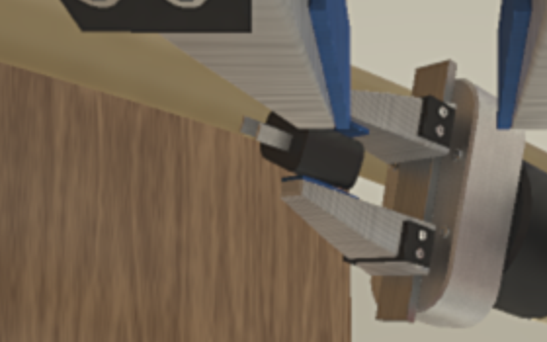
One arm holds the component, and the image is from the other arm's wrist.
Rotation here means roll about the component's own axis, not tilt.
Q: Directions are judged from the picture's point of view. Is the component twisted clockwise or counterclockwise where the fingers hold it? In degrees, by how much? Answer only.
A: 20° clockwise

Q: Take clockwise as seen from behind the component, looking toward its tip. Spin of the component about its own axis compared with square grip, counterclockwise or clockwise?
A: counterclockwise
